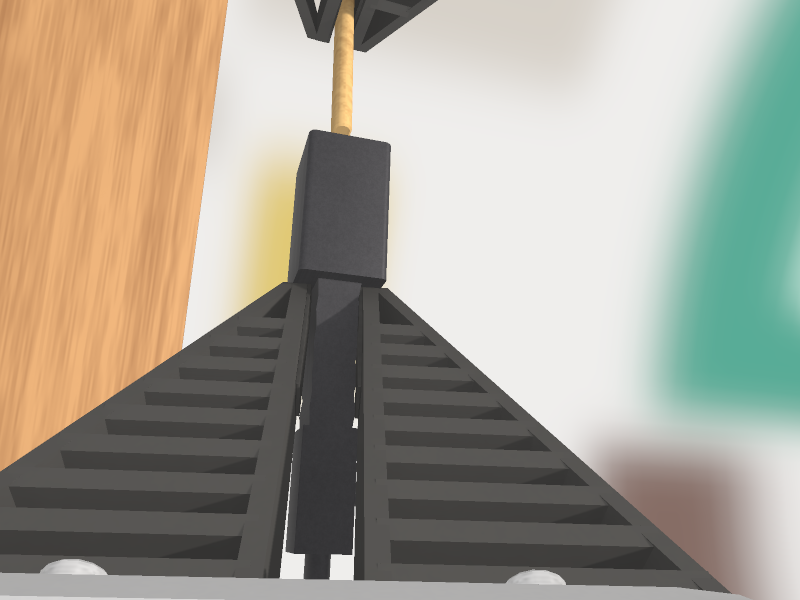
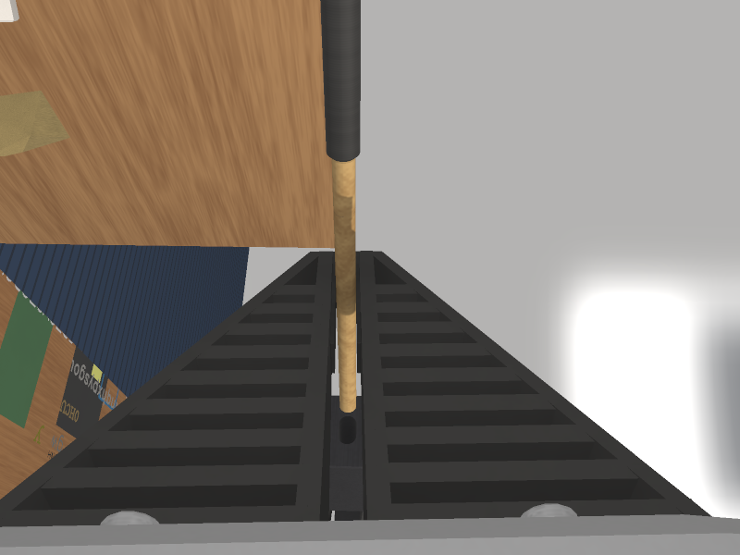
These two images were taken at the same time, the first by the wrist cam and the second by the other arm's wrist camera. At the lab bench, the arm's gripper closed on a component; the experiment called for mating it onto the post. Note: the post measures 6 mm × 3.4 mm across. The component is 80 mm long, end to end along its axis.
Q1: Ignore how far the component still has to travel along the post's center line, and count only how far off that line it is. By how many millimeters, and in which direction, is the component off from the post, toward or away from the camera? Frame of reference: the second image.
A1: 2.0 mm toward the camera
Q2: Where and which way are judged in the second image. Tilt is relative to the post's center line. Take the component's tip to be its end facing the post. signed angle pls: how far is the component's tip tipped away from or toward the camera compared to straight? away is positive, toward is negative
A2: -8°
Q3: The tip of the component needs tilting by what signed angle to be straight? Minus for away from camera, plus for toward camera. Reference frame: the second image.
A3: -8°
